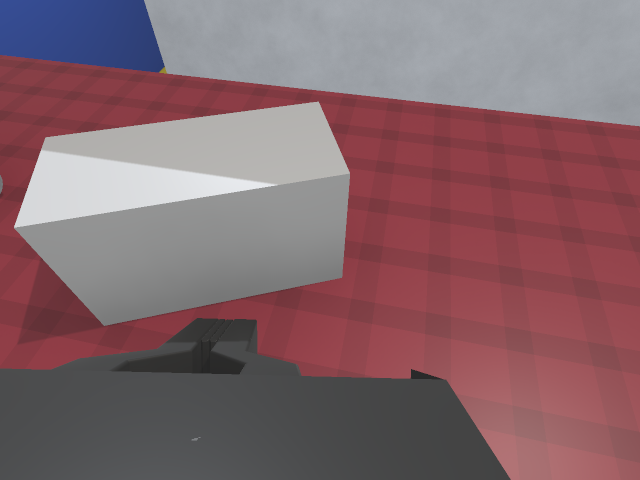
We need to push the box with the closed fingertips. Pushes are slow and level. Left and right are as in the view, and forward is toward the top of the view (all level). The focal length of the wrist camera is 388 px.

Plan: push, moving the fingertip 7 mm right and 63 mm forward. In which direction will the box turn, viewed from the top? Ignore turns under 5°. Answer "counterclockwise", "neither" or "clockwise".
counterclockwise

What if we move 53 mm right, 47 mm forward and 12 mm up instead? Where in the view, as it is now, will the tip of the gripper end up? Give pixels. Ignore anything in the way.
(377, 223)

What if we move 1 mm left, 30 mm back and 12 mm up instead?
(198, 441)

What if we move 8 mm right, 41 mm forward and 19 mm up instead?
(256, 223)

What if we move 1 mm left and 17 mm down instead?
(231, 371)

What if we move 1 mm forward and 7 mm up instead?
(222, 340)
